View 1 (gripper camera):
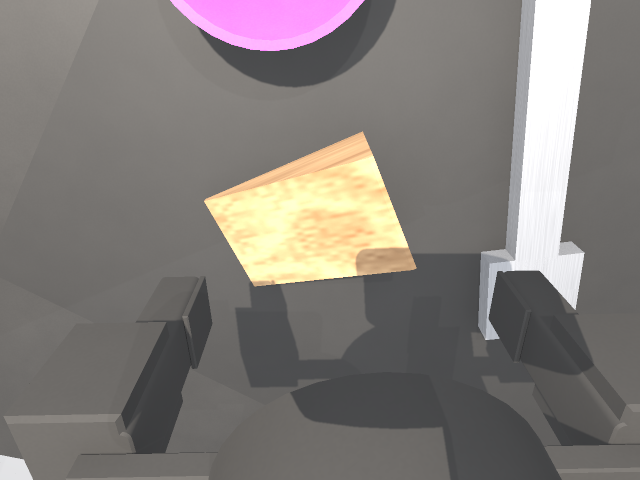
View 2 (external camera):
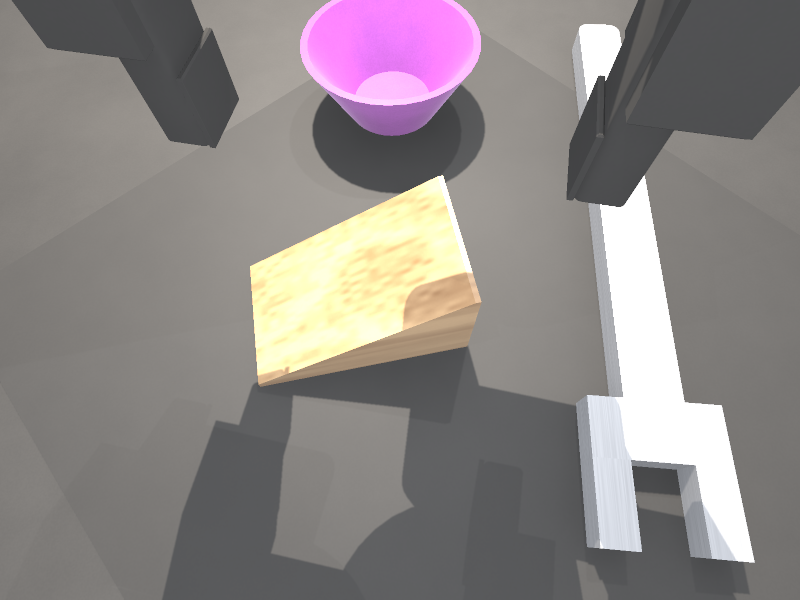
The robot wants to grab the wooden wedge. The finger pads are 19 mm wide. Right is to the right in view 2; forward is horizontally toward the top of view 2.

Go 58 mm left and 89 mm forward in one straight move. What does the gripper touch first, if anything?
Nothing
